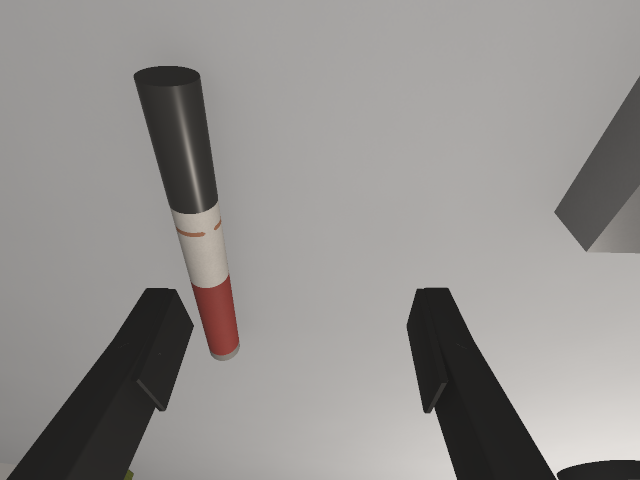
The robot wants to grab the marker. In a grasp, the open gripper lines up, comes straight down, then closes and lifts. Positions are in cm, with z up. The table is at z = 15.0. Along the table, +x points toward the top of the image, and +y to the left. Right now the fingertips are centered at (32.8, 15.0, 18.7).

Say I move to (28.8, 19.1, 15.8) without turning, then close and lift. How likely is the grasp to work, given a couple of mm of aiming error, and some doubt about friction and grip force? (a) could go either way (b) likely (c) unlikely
a

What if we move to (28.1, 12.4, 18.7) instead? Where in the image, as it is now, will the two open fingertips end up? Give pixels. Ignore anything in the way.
(277, 374) and (452, 375)

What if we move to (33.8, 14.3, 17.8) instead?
(206, 265) and (431, 265)

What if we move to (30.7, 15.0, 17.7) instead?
(208, 319) and (396, 319)

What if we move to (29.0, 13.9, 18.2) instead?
(239, 352) and (417, 353)

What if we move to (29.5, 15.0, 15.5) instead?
(226, 291) and (384, 291)

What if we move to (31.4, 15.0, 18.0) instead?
(202, 315) and (400, 315)

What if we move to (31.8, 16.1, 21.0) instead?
(132, 392) and (378, 394)
